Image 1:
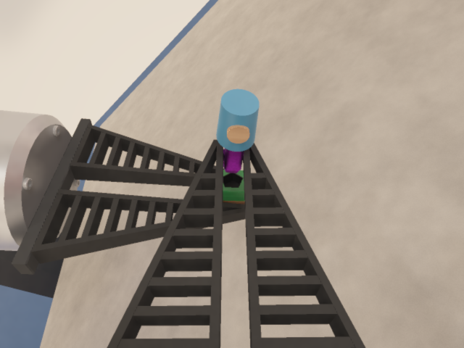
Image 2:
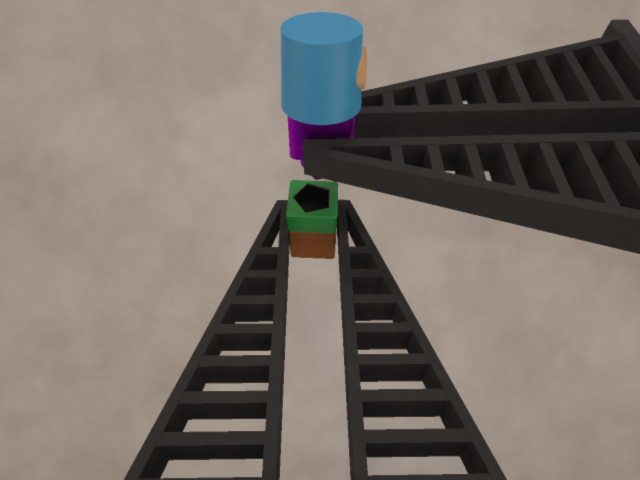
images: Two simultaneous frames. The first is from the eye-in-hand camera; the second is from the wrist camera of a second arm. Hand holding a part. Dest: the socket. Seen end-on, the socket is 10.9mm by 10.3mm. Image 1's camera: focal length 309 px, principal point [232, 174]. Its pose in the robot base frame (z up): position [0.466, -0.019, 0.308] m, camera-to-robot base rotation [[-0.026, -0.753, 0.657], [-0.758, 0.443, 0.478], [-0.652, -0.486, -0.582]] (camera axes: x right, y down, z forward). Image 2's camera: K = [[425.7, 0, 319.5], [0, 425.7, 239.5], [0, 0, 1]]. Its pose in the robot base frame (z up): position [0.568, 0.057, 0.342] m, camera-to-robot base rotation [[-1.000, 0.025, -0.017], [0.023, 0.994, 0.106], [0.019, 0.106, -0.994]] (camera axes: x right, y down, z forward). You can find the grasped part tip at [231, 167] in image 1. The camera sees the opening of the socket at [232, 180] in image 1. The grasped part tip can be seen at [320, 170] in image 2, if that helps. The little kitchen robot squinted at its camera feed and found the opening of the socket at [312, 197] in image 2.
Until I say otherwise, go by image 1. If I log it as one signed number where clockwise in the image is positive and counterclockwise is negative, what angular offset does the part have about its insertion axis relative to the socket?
-3°

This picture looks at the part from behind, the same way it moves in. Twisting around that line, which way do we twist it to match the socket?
Clockwise.

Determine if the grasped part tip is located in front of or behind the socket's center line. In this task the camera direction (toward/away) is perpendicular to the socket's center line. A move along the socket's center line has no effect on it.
in front

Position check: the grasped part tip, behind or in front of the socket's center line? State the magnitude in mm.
in front, 2 mm

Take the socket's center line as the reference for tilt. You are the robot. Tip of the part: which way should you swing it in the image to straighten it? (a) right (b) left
a

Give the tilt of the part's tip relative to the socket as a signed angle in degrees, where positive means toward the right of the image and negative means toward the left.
-6°

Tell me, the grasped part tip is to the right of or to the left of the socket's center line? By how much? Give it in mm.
0 mm

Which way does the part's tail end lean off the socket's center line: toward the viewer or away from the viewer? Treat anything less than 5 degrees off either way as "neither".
neither
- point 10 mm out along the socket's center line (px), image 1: [231, 167]
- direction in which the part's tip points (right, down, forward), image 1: [-0.09, 0.65, 0.75]
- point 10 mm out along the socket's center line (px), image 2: [312, 174]
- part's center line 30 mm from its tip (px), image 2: [321, 65]
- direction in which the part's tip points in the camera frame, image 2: [-0.01, 0.64, 0.77]
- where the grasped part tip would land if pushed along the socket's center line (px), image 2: [320, 198]
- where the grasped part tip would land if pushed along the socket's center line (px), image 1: [231, 183]

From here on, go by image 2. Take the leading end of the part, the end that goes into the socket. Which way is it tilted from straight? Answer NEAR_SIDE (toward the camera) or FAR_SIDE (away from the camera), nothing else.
NEAR_SIDE

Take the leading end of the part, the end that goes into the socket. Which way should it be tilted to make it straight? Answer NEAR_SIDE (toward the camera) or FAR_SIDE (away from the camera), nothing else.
FAR_SIDE
